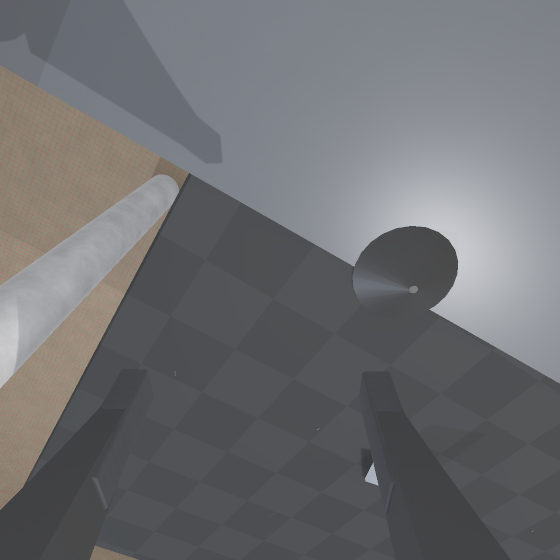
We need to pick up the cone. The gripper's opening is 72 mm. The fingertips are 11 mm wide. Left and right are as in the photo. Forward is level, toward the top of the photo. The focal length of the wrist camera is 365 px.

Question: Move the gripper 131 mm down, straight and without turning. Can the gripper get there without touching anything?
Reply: No
